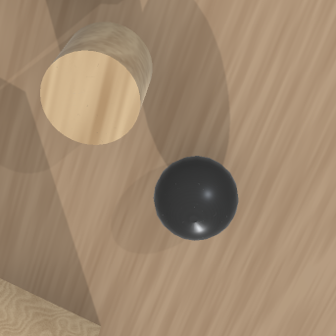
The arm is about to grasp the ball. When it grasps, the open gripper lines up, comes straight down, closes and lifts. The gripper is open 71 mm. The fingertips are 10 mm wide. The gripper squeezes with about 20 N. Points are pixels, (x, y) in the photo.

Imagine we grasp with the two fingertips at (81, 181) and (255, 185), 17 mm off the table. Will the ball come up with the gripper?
Yes.
